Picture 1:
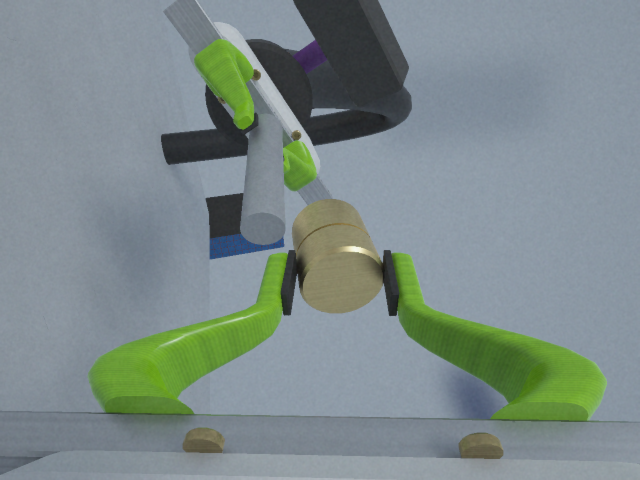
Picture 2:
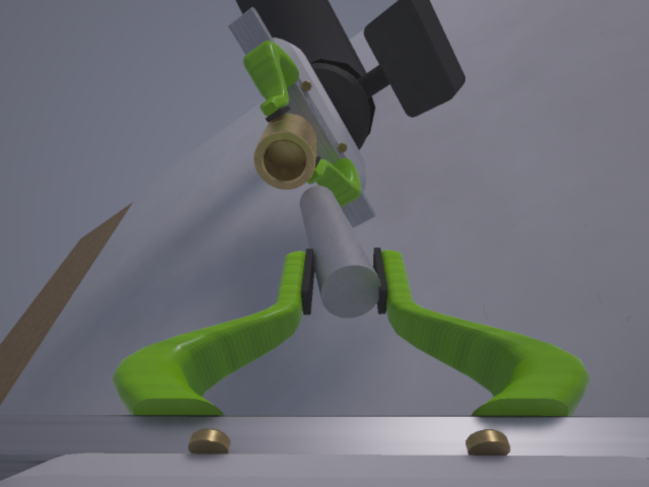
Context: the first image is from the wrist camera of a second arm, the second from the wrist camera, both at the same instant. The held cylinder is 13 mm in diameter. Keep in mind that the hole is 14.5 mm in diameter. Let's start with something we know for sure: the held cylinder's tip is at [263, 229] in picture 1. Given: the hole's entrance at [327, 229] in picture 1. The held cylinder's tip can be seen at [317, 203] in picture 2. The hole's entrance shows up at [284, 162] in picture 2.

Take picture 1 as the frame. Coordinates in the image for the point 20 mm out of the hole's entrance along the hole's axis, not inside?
[317, 198]
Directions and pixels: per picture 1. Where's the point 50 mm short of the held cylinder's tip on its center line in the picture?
[265, 139]
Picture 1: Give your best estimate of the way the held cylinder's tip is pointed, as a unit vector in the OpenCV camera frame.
[0.10, 0.69, -0.71]
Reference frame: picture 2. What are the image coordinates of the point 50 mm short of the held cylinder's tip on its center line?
[343, 271]
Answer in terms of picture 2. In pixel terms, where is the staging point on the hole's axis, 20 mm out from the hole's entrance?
[278, 187]
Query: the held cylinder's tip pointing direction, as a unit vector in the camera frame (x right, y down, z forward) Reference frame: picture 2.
[-0.15, -0.38, 0.91]
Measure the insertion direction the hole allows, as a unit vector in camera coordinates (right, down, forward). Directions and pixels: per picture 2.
[-0.01, -0.53, 0.85]
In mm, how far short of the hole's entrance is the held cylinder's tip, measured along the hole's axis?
1.5 mm
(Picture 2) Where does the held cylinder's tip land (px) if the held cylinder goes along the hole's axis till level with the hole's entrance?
[317, 201]
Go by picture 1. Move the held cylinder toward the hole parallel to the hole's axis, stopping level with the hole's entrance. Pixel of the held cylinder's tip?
[263, 232]
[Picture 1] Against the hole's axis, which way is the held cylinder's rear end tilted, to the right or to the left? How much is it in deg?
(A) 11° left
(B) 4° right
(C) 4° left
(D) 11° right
B
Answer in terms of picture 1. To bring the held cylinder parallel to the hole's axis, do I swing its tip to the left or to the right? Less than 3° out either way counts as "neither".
right
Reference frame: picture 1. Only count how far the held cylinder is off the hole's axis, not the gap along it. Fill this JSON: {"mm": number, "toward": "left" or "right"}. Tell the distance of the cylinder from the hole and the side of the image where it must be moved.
{"mm": 18.4, "toward": "right"}
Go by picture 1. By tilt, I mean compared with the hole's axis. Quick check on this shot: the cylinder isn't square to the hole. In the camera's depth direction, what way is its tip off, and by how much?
Away from the camera, 11°
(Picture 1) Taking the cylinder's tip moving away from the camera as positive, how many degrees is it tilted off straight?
11°
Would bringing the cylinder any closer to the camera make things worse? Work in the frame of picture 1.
Yes
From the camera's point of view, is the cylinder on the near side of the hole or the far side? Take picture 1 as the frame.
The near side.
